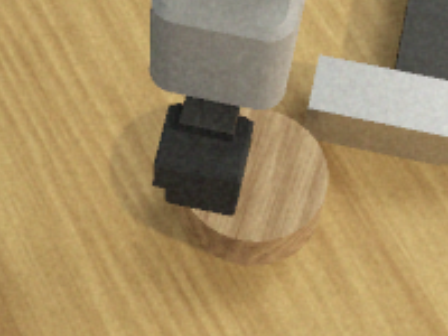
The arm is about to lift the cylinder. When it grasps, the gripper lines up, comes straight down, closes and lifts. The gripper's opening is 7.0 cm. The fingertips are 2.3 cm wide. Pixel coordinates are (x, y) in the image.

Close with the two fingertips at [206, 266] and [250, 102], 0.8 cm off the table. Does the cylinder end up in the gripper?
Yes
